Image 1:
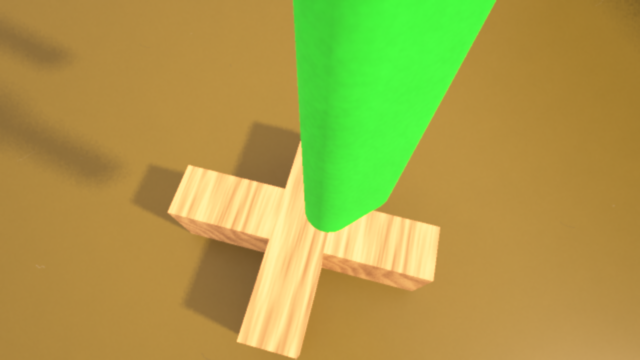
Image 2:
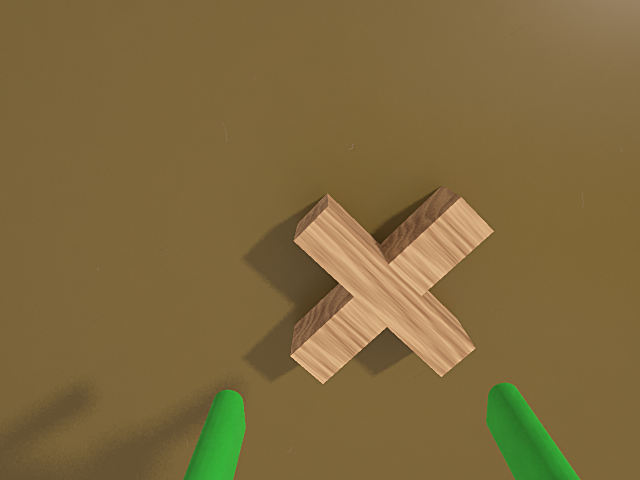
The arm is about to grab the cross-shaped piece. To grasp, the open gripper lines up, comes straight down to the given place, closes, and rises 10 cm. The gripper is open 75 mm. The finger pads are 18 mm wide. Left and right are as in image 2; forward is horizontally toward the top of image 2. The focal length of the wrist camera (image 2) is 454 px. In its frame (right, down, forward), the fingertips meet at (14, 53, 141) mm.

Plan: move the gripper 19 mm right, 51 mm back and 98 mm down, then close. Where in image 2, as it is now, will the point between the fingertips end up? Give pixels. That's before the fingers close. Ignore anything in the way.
(381, 377)

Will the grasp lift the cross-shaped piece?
No.

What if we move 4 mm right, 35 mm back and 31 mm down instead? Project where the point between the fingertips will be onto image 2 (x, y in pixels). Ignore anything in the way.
(365, 436)

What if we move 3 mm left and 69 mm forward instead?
(361, 189)
